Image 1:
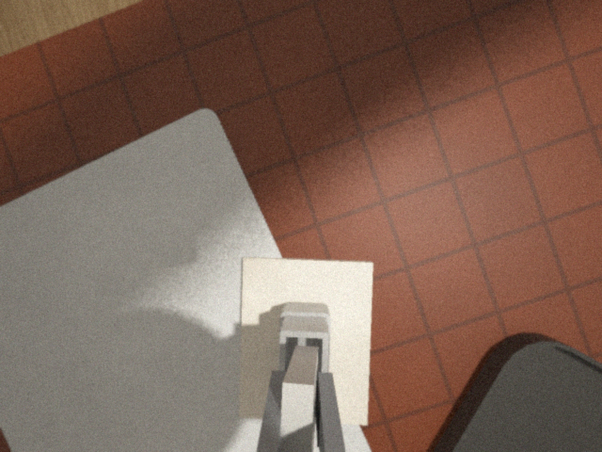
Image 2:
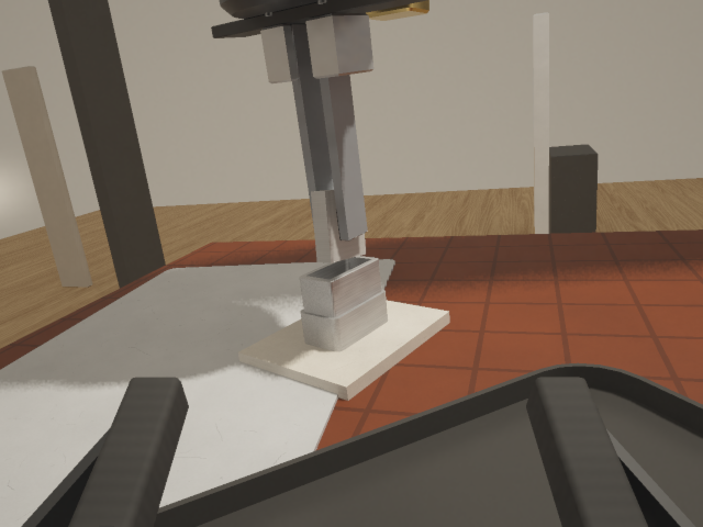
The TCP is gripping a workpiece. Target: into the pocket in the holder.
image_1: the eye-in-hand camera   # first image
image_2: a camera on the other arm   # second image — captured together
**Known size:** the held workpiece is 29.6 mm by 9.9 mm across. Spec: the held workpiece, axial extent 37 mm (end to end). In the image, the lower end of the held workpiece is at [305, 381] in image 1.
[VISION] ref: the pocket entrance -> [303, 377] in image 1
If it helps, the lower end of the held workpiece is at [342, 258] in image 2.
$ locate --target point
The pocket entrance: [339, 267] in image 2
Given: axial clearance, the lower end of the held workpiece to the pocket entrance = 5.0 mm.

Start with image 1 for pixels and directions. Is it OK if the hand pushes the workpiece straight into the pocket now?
No. Swing the workpiece's back end 3.8° right and 7.1° to the far side, pivoting on its leading end. Then guide it straight in.

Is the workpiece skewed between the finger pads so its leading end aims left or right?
right

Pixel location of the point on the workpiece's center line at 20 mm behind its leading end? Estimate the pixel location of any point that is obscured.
[301, 405]

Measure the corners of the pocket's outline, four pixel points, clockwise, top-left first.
[285, 336], [322, 338], [320, 418], [283, 415]

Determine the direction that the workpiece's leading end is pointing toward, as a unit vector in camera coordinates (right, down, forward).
[0.10, 0.11, 0.99]

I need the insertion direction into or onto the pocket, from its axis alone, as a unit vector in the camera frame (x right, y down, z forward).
[0.04, -0.02, 1.00]

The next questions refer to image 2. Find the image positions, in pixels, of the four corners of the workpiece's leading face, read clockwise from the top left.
[317, 262], [352, 253], [366, 254], [331, 263]

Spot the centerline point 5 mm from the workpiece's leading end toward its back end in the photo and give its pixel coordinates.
[341, 249]

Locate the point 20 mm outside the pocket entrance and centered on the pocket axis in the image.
[335, 231]

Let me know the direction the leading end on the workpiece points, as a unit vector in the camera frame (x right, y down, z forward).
[0.08, 0.98, 0.16]

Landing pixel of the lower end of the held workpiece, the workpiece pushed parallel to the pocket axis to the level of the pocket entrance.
[343, 266]

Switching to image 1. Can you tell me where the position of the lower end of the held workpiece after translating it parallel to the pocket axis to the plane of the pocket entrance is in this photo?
[306, 374]
